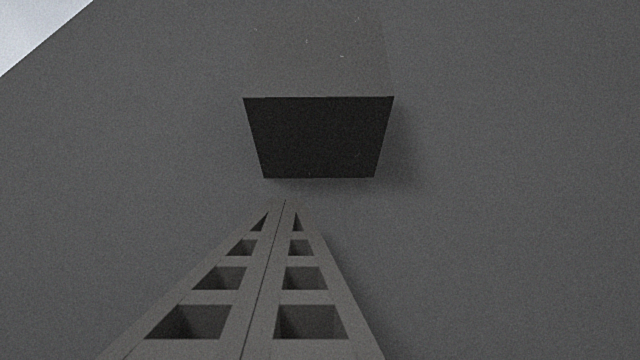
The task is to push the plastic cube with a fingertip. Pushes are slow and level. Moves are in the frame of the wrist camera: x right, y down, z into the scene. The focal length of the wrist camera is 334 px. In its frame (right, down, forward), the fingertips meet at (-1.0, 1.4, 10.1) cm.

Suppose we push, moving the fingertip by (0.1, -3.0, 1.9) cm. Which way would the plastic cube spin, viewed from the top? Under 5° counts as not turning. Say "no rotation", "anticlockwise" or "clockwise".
clockwise

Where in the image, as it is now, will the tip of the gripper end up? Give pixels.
(293, 133)

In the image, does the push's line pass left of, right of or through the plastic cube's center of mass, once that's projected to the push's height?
Left of it
